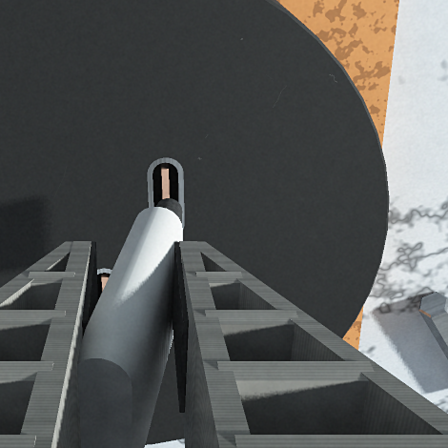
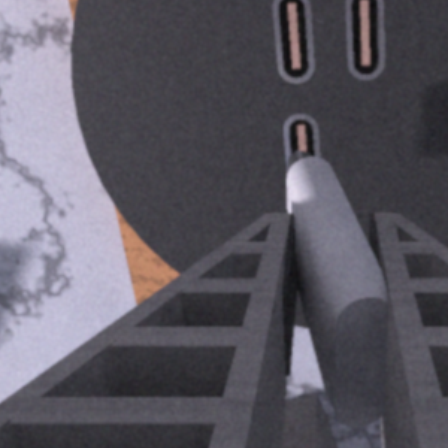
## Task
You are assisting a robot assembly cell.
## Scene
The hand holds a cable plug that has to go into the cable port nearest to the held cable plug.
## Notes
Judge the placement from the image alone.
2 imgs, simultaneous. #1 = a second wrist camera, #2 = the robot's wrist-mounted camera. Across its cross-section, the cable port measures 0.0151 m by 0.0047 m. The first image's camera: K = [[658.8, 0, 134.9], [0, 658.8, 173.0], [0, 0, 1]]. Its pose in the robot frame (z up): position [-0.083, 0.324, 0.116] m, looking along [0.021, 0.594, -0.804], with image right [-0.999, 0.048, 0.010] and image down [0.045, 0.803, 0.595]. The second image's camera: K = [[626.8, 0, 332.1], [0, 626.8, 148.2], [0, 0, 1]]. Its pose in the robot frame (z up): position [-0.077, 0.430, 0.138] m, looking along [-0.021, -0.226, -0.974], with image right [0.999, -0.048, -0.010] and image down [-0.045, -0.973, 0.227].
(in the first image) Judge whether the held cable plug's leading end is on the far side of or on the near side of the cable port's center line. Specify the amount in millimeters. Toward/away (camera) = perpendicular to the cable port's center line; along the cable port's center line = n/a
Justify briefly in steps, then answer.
The first image: tip at (168, 236), cable port at (166, 199)
The second image: tip at (300, 188), cable port at (302, 154)
Let g be the gap along the axis, d the offset away from the first image's camera, and s the offset to the right in the first image
s ≈ -0.1 mm
In the first image it looks 6.3 mm out along the axis: 0.46 g + 0.89 d = 6.3
In the second image it looks 5.8 mm out along the axis: 0.43 g - 0.88 d + 0.19 s = 5.8
Solving: g = 13.6 mm, d = 0.0 mm
Final answer: 0.0 mm
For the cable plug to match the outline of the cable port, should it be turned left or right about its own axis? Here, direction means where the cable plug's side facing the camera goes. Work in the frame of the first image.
left
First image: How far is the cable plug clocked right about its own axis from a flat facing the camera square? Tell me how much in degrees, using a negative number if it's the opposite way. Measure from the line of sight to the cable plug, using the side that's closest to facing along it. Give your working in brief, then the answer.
Across its tip, its midline runs from (156, 235) to (181, 238)
Square to the camera, that would run from (156, 232) to (181, 241)
So it's rolled about 15° left
Final answer: -15
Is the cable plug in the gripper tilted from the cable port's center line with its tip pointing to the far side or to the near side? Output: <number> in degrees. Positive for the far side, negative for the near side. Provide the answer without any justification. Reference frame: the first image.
+2
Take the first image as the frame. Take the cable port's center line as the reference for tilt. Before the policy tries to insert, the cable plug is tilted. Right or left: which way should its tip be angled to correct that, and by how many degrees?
Left, 12 degrees
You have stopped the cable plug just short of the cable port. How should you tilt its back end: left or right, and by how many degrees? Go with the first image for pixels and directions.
Right, 12°
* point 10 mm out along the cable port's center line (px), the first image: (168, 225)
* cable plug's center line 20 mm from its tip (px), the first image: (144, 306)
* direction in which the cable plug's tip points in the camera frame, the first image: [0.21, -0.41, 0.89]
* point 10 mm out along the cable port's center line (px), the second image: (300, 178)
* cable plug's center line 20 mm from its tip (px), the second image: (323, 252)
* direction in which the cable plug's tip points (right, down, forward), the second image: [-0.21, -0.41, 0.88]
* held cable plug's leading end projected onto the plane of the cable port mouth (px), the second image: (303, 154)
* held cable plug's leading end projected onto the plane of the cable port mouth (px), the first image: (165, 199)
